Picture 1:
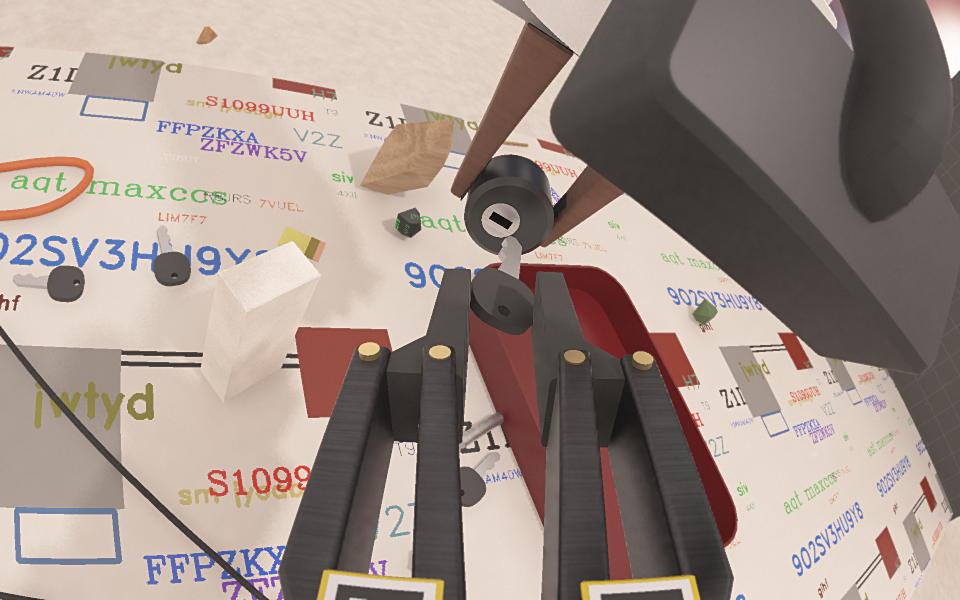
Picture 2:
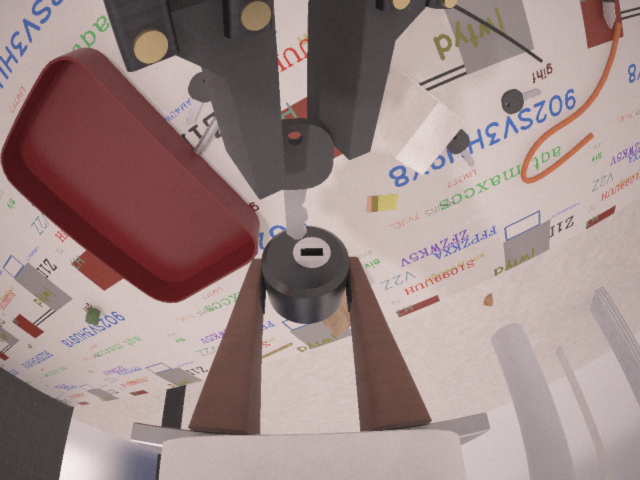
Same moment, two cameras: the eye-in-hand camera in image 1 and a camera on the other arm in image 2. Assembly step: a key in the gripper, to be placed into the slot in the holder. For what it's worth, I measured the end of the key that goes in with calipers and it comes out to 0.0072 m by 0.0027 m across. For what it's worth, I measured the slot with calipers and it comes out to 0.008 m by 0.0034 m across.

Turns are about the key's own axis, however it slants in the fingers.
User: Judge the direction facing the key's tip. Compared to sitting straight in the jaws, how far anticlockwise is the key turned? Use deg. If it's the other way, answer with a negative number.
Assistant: 26
